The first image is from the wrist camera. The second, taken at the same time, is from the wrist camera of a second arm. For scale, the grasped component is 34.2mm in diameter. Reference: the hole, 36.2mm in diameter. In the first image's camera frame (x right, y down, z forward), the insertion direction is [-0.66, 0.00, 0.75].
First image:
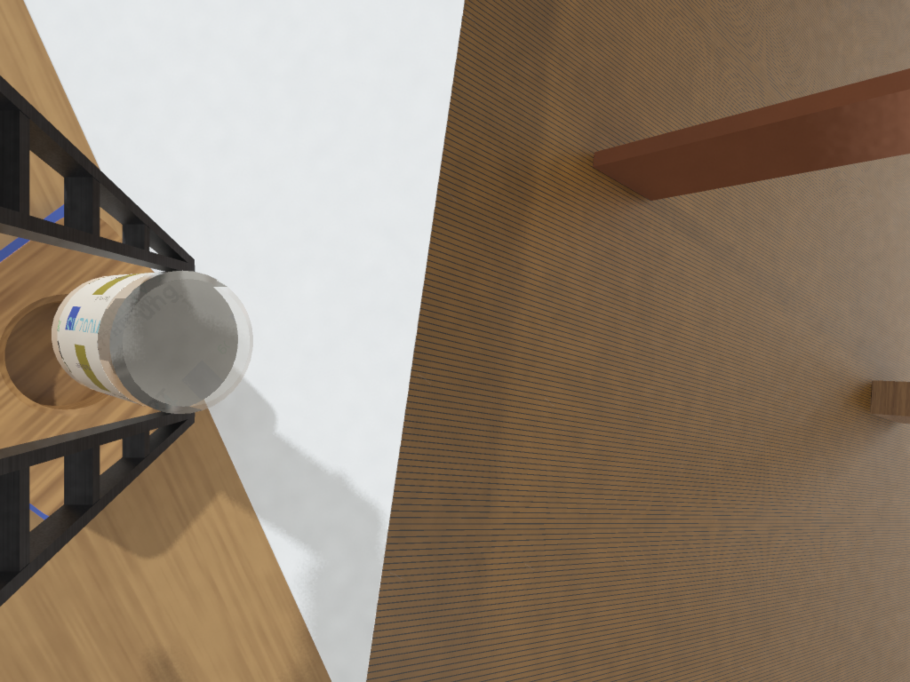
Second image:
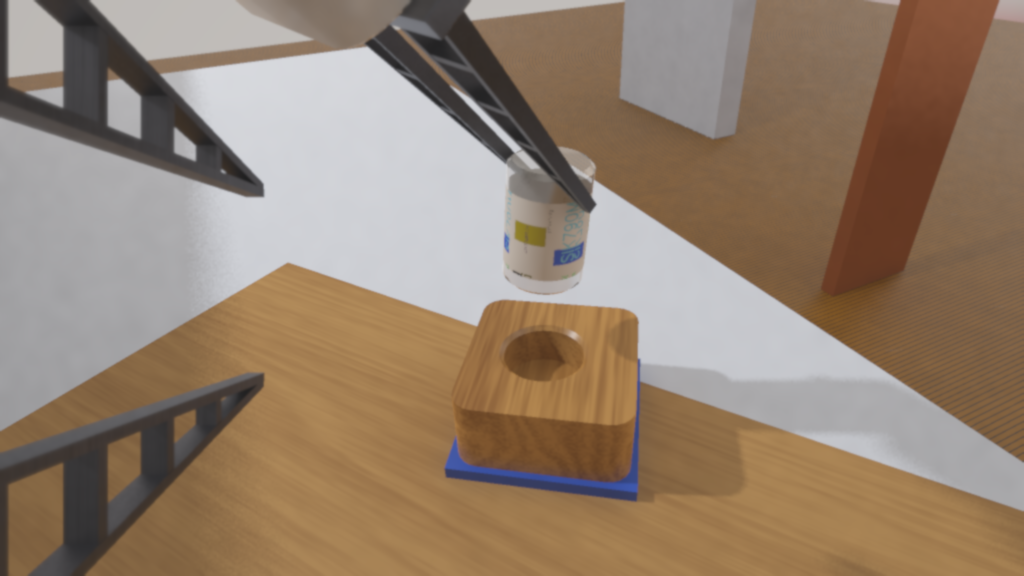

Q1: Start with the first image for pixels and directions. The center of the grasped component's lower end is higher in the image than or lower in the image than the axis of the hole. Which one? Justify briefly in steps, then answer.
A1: Leading end at (116,334), hole at (71,355)
Gap along the axis ≈ 35.2 mm
Pushed straight in, it lands at (88,335)
Its miss has a component of 20.0 px up in the image
Scale that way ≈ 3.02 px/mm
Offset = 20.0 / 3.02 = 6.6 mm
Final answer: Higher

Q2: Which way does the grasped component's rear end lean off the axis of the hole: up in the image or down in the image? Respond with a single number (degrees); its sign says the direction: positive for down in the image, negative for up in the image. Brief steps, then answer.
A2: Leading end at (116,334)
50 mm back along its center line: (186,342)
If it were straight, that would be at (173,332)
The difference has a component of 9.9 px down in the image
At about 4.21 px/mm, that's 9.9 / 4.21 = 2.4 mm
Its rear end leans asin(2.4 / 50) = 3° that way, so its leading end points up in the image
Final answer: 3

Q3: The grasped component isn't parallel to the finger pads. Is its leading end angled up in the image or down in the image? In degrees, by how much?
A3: Up, 3 degrees
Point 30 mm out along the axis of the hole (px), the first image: (93,356)
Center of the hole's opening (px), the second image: (543,351)
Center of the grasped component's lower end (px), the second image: (542,275)
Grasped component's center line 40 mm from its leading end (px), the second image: (549,189)
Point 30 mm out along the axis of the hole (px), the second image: (543,295)
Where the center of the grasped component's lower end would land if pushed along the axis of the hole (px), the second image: (543,340)
